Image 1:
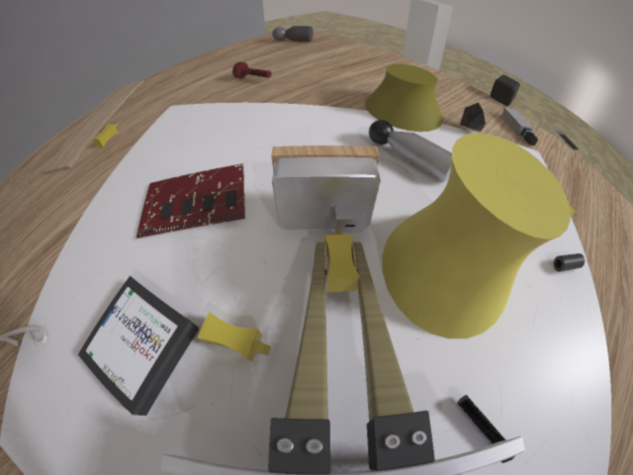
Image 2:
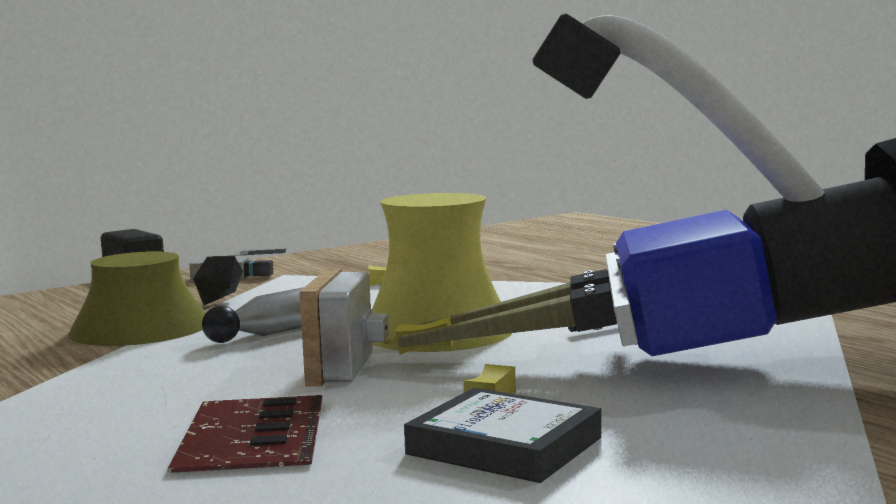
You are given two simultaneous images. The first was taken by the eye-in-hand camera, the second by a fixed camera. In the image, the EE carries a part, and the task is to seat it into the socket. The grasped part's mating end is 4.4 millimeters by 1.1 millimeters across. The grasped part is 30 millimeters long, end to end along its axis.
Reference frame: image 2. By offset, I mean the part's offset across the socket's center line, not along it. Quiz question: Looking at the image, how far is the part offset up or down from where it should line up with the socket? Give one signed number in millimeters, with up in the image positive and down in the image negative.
-6.4 mm
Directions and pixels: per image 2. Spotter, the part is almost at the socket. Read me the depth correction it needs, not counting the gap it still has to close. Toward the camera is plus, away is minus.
-4.2 mm
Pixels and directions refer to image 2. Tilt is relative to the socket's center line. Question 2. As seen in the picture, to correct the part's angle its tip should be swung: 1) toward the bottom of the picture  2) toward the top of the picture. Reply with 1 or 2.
2
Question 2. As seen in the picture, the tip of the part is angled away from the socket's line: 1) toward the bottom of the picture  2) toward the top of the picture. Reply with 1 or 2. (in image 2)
1
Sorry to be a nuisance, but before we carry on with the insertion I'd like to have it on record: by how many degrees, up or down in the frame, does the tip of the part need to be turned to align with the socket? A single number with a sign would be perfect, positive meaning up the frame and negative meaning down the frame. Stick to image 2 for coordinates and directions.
+9°
